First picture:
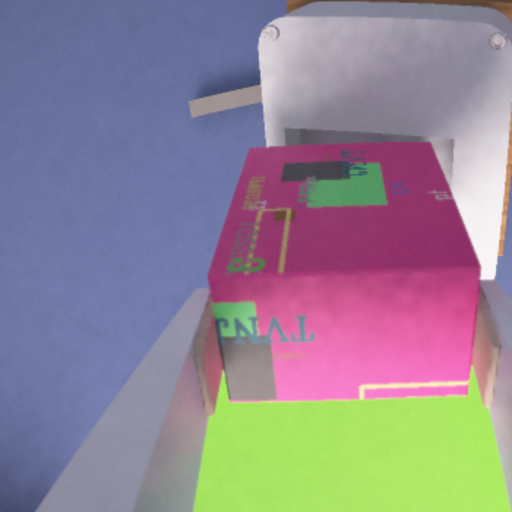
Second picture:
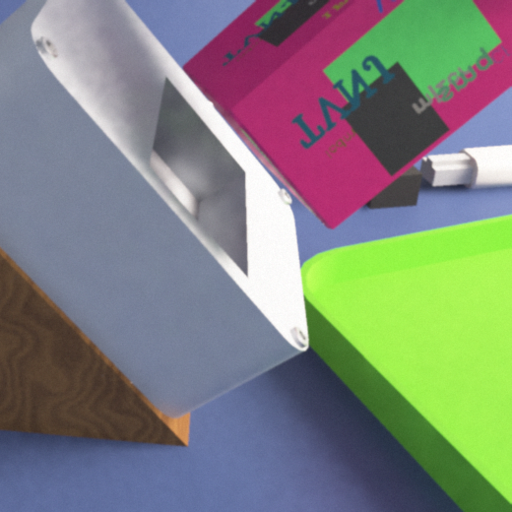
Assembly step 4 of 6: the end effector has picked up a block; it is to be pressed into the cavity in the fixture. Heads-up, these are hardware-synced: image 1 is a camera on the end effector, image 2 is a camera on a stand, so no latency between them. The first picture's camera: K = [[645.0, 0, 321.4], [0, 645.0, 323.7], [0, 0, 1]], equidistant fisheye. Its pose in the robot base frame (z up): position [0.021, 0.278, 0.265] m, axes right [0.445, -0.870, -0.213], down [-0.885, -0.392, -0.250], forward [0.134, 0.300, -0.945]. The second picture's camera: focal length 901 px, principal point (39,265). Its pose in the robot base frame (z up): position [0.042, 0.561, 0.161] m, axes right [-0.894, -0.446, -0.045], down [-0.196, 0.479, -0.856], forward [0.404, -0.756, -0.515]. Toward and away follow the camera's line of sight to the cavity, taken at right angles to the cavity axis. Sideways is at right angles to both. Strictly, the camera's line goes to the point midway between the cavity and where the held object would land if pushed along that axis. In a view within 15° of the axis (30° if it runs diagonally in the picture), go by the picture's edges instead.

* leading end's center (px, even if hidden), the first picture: (341,193)
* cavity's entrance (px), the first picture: (367,181)
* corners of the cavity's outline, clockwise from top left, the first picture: (284,128), (454,139), (448,236), (291,220)
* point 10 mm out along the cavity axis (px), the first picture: (361,193)
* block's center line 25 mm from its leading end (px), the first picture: (343,225)
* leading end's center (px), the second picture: (247,141)
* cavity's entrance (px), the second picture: (203,169)
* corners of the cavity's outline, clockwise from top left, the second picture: (165,75), (245,171), (248,279), (149,165)
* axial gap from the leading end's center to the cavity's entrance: 15 mm
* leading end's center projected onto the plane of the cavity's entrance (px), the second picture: (199,174)
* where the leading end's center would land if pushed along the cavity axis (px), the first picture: (352,176)
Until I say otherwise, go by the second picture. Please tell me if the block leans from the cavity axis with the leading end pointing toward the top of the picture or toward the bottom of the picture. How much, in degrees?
down, 6°
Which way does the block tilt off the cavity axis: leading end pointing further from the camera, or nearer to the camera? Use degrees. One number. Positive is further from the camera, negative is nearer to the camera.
-14
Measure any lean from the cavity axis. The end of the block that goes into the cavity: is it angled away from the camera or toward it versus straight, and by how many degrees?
Toward the camera, 14°
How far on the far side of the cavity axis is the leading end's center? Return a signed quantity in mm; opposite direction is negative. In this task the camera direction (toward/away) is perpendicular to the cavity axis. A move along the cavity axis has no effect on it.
-6
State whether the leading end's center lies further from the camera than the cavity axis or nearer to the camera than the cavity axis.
nearer
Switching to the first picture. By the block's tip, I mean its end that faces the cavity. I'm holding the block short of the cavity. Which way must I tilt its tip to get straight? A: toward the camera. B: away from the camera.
A
